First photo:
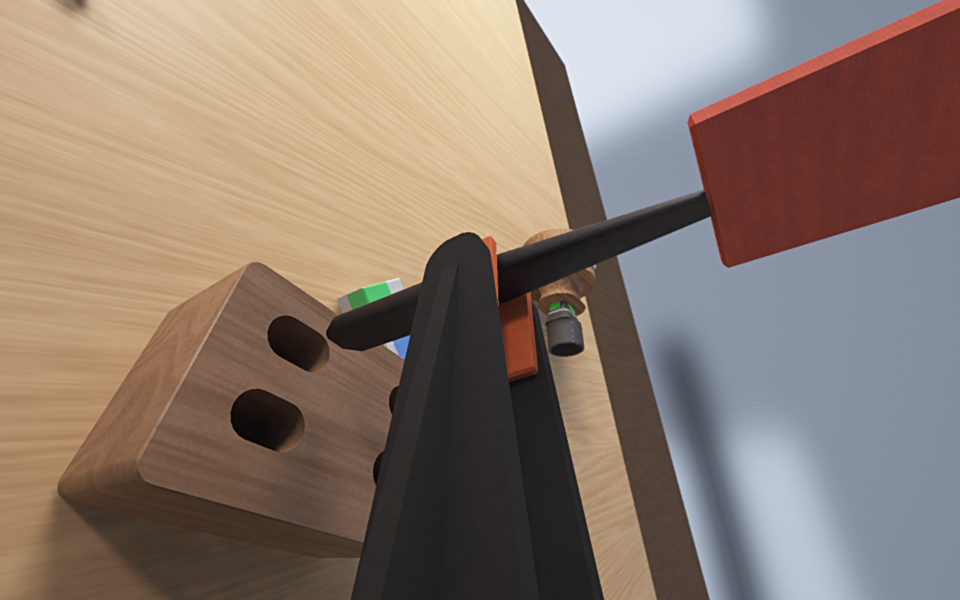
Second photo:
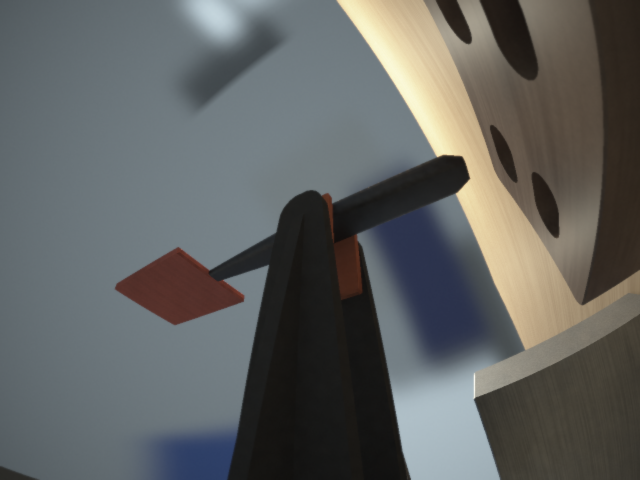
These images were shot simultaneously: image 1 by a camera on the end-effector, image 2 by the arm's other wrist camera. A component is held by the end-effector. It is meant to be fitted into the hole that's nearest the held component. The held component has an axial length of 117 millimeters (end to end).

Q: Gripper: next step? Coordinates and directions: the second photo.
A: Swing the component's rear end 5° toward the bottom of the picture, pivoting on its leading end. Then push it straight in.
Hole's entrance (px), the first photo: [300, 344]
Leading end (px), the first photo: [337, 338]
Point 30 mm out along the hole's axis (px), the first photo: [393, 306]
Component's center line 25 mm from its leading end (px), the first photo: [427, 305]
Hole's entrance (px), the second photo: [504, 154]
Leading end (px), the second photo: [466, 167]
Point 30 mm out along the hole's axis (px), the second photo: [397, 211]
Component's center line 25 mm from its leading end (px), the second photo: [370, 208]
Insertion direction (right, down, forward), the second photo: [0.82, -0.44, -0.37]
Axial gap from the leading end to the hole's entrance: 10 mm
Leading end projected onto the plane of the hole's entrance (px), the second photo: [502, 147]
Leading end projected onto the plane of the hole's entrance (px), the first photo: [308, 349]

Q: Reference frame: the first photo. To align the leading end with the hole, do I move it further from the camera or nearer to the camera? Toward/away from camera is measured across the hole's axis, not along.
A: Nearer

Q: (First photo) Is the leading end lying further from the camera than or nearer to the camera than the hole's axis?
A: Further
